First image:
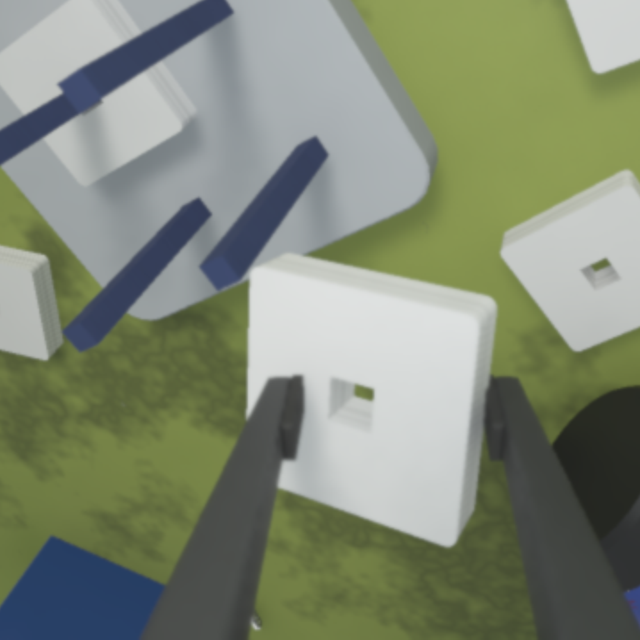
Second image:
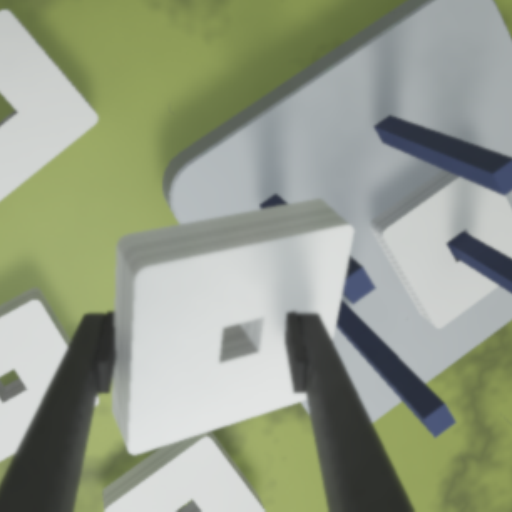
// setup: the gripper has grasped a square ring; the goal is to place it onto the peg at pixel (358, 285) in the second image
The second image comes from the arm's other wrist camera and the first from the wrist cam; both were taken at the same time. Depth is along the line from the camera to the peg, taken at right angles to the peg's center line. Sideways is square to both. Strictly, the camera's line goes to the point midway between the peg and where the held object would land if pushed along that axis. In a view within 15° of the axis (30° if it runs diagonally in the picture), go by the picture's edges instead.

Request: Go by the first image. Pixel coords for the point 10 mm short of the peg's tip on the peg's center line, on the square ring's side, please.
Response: (198, 302)
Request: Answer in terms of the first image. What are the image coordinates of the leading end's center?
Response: (375, 381)
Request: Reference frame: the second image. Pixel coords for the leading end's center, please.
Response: (218, 306)
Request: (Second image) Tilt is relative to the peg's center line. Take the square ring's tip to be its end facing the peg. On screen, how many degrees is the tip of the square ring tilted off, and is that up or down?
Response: 15°, up
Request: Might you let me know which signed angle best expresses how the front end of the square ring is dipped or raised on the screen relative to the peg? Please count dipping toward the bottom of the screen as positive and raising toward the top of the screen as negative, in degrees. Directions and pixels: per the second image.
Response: -15°
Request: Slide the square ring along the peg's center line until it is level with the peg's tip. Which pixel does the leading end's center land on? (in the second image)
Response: (198, 272)
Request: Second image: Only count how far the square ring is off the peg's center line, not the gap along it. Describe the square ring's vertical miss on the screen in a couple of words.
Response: Too far up
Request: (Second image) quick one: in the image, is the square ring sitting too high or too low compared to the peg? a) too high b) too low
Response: a
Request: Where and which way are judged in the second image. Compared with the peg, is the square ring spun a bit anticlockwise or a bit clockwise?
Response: clockwise
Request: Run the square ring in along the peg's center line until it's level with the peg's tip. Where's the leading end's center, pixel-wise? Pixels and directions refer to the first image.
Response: (396, 324)
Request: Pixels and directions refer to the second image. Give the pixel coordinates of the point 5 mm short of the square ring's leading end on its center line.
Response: (230, 323)
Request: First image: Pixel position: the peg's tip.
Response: (219, 273)
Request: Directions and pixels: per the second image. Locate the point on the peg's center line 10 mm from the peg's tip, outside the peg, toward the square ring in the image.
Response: (378, 304)
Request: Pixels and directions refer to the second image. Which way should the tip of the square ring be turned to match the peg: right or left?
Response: Right
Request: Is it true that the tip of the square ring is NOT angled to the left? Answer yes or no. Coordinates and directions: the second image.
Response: no
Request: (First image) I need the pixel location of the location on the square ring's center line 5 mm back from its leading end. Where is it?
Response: (363, 393)
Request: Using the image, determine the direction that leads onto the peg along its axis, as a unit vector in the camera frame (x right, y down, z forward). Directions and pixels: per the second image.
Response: [-0.24, -0.17, 0.96]
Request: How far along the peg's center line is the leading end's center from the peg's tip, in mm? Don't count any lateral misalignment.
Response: 17.0 mm
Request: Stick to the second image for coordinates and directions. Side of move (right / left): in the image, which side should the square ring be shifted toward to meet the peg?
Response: Right
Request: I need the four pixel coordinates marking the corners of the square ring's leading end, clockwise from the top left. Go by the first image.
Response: (281, 250), (498, 297), (473, 517), (274, 450)
